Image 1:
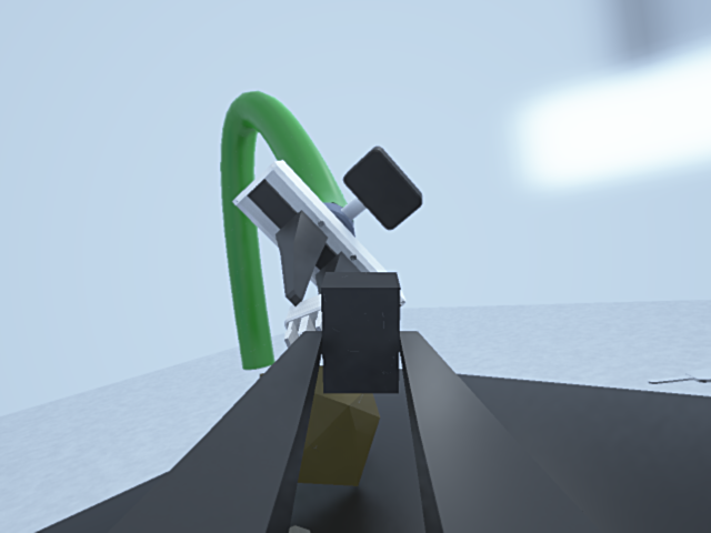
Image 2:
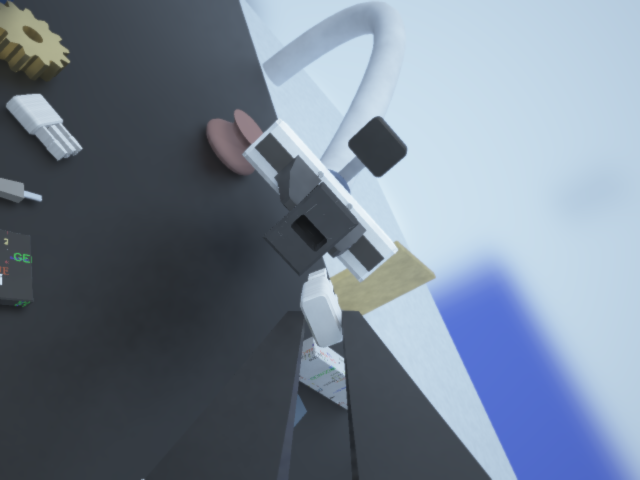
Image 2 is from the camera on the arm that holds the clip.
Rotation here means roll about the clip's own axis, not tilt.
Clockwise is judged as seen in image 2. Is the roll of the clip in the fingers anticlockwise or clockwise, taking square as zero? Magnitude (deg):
Anticlockwise, 21.5°
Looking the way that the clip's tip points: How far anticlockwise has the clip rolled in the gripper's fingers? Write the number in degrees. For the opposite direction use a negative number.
21.5
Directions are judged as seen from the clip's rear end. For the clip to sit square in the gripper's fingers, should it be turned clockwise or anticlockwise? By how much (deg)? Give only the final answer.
Clockwise, 21.5°
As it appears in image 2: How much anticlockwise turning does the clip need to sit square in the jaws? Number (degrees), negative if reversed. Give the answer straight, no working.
-21.5
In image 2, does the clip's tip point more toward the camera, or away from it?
Away
